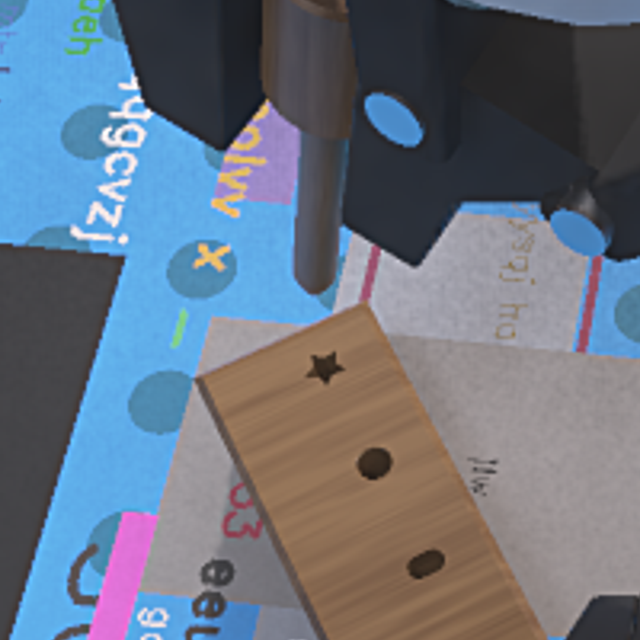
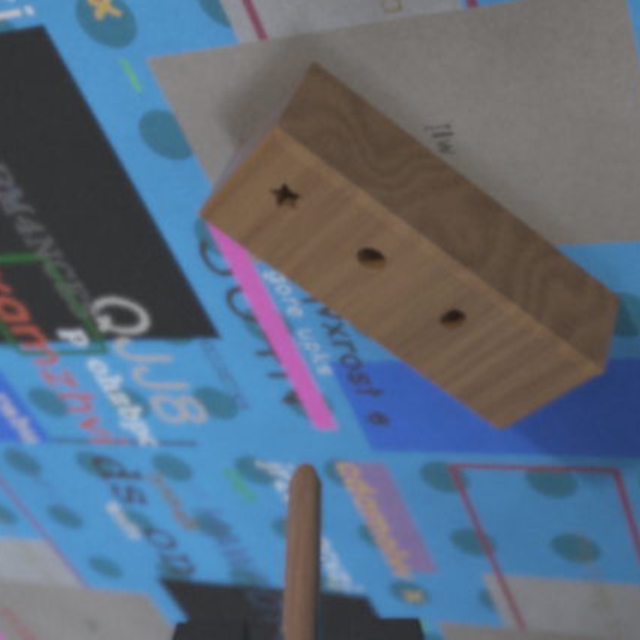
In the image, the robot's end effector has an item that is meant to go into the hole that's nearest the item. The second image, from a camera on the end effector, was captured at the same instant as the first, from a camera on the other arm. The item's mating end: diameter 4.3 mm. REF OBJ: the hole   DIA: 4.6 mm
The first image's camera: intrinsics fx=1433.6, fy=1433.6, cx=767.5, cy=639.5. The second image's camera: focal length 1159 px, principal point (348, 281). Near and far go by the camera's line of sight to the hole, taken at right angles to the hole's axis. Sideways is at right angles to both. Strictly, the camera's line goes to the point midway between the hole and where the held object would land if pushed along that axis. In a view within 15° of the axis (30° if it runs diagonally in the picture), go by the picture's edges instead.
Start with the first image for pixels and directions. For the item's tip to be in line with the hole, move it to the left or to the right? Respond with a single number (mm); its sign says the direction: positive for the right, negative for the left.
-3.6
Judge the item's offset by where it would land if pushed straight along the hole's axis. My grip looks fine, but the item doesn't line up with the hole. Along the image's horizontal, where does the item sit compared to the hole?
To the right of it.
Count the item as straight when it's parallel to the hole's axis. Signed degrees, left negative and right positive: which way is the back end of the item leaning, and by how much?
+15°
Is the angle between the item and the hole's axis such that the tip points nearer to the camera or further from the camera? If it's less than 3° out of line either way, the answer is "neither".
Further
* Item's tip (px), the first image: (313, 284)
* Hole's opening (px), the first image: (374, 463)
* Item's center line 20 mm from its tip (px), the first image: (322, 175)
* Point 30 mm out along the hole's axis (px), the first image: (306, 343)
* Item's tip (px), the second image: (305, 469)
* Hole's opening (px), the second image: (371, 259)
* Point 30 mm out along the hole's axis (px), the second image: (308, 406)
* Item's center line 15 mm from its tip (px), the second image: (303, 565)
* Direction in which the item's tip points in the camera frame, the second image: [-0.01, -0.63, 0.77]
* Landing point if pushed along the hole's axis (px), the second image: (393, 255)
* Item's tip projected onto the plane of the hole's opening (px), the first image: (405, 461)
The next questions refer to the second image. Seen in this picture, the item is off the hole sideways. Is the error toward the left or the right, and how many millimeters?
Toward the right, 2.9 mm
